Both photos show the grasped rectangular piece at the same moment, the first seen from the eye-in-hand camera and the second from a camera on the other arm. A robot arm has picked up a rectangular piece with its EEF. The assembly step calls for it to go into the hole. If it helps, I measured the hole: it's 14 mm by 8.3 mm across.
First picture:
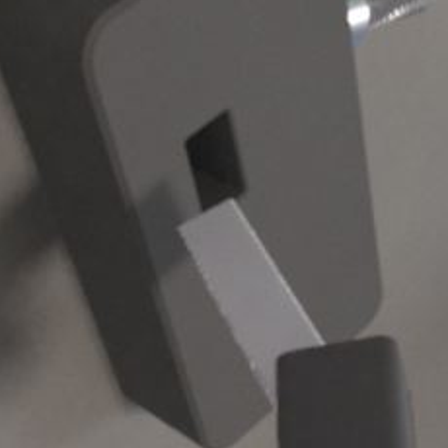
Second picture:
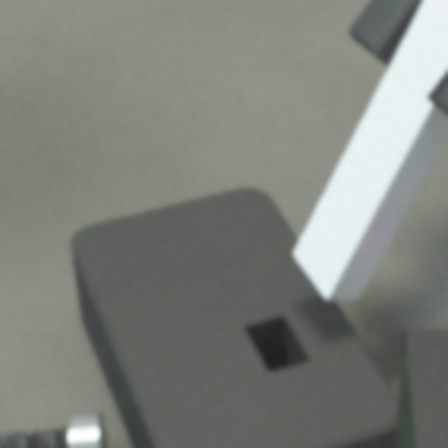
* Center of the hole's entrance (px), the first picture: (217, 168)
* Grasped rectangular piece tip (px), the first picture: (223, 251)
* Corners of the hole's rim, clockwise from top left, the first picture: (185, 142), (229, 109), (247, 192), (206, 225)
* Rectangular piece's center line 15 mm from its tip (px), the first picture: (261, 316)
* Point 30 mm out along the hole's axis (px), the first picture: (383, 246)
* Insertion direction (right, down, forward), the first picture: [-0.69, -0.48, 0.54]
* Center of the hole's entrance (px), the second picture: (276, 342)
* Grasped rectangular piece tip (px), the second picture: (325, 276)
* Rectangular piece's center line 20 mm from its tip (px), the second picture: (370, 192)
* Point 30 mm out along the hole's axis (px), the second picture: (272, 217)
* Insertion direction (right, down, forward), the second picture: [0.03, 0.80, 0.60]
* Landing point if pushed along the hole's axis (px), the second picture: (326, 322)
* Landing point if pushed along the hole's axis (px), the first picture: (164, 220)
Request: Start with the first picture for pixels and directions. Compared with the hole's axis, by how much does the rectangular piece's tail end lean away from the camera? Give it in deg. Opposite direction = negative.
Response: -19
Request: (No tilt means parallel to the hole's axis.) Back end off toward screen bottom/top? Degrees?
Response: Toward screen bottom, 18°
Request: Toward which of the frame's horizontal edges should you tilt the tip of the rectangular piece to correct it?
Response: Toward the bottom edge
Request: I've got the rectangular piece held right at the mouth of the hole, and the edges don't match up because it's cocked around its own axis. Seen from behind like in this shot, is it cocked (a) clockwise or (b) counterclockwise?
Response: b
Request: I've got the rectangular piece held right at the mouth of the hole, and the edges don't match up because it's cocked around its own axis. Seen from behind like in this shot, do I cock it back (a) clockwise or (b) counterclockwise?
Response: a
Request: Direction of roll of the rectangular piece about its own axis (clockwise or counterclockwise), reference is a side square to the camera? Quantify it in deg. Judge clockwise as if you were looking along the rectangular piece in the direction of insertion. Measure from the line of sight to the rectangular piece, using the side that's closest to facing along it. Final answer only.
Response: 4° clockwise
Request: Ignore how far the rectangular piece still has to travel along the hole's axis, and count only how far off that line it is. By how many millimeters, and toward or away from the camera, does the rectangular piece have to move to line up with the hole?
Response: 5.5 mm away from the camera.
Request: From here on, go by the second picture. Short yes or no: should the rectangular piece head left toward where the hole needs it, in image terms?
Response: Yes
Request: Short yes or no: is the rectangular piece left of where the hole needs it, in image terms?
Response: No
